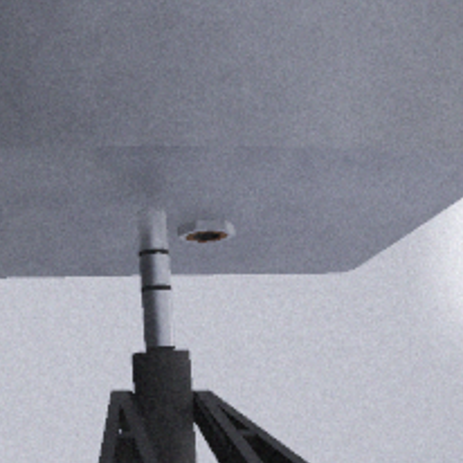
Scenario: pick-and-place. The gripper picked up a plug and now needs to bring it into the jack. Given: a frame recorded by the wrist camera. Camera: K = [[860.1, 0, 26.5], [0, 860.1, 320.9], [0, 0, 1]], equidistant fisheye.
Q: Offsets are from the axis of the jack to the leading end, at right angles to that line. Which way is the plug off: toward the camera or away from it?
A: Toward the camera, 25 mm.

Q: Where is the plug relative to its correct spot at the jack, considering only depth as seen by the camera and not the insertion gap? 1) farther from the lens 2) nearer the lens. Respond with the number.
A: 2

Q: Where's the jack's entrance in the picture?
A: (206, 236)

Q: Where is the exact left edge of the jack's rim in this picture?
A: (192, 237)

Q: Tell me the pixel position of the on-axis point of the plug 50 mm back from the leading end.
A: (166, 450)

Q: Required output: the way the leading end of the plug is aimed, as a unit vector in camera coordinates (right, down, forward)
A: [-0.05, -0.99, 0.14]

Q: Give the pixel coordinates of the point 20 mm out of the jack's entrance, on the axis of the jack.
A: (211, 319)

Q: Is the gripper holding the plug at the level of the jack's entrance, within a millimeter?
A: yes

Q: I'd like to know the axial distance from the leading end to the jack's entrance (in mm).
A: 0 mm

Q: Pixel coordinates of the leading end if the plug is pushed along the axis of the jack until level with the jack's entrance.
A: (150, 209)

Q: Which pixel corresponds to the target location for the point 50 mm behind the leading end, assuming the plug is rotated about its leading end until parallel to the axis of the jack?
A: (160, 451)
